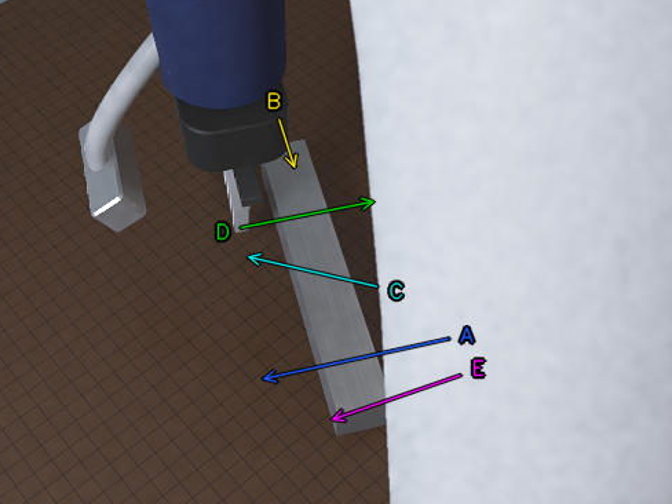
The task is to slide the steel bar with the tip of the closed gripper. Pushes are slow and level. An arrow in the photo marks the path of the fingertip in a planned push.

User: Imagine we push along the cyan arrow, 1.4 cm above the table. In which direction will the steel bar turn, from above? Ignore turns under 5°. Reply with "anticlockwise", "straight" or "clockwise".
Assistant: straight
